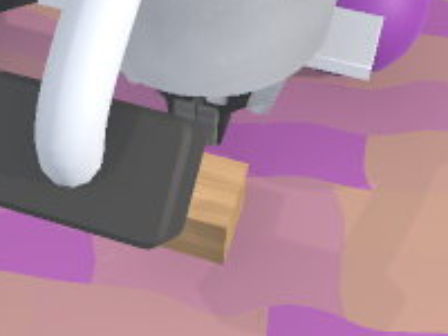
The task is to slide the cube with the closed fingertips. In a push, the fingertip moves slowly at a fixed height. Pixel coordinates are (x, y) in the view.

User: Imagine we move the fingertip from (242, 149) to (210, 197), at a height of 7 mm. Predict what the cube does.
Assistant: It slides along with almost no turn.
